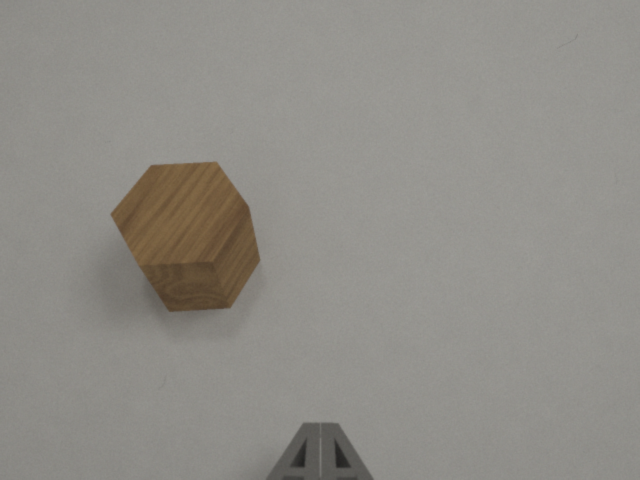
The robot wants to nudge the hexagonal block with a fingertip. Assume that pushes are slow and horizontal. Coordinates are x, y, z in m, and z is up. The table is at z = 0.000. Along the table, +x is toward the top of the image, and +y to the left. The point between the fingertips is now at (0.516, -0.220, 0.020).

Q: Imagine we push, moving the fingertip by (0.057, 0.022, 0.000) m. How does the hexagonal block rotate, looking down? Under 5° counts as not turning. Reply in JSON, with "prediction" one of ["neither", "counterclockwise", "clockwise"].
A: {"prediction": "counterclockwise"}
